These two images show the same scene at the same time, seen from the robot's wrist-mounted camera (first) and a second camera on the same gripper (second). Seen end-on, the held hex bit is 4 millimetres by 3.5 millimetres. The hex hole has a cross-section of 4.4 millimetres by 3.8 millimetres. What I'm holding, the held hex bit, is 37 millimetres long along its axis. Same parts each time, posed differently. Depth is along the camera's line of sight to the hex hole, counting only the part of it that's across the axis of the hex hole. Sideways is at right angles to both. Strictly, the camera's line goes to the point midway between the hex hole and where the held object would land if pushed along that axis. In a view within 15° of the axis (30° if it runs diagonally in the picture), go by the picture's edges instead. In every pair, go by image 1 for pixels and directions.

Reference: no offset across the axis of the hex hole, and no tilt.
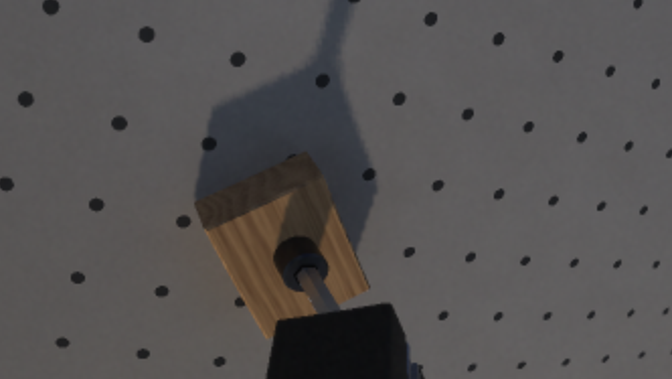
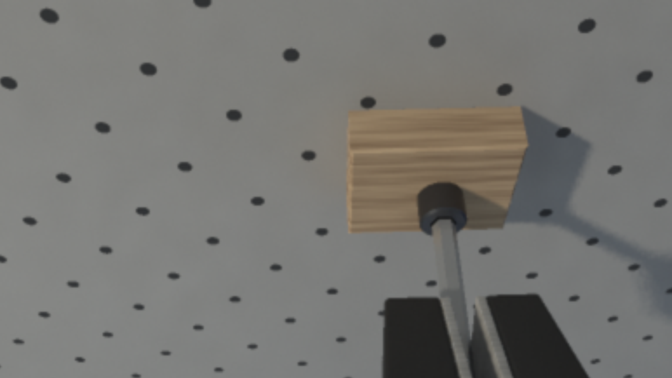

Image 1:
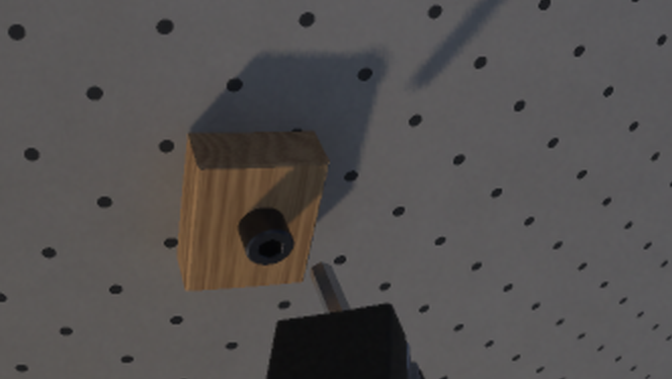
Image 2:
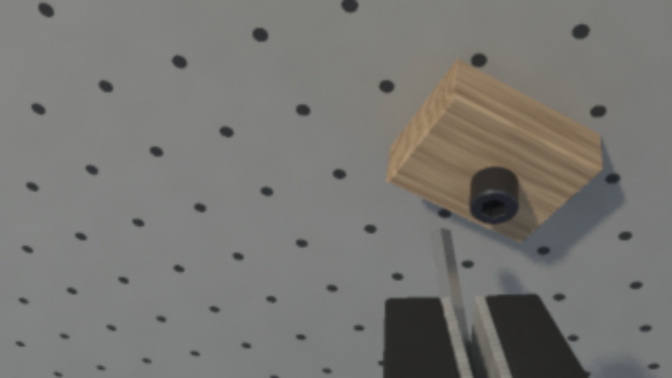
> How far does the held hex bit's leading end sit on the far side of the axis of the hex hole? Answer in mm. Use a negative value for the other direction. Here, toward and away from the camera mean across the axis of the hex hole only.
7.9
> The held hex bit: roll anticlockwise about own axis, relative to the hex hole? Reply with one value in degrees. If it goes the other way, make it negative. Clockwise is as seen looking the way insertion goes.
4
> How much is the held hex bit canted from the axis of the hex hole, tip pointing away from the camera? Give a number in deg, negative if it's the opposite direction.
10
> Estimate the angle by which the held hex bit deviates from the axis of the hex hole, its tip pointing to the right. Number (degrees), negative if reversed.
2
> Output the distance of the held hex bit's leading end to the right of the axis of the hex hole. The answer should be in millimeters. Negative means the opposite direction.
6.3

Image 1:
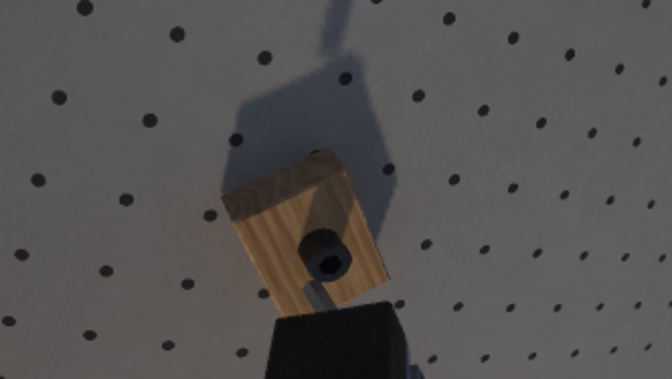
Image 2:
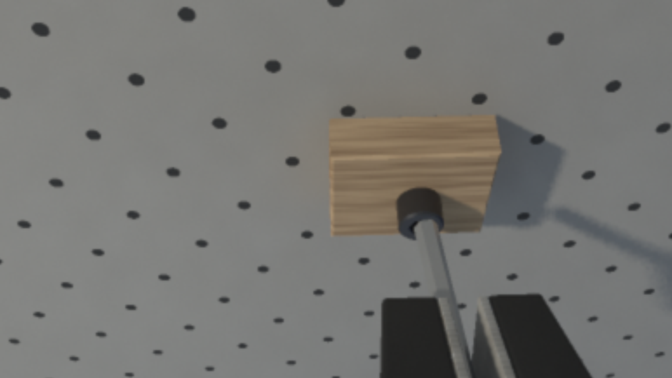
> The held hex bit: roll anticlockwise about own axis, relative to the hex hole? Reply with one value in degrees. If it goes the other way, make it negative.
4
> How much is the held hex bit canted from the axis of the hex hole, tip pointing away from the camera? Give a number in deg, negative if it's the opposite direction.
6
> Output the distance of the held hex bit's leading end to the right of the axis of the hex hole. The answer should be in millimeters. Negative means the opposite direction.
-4.8
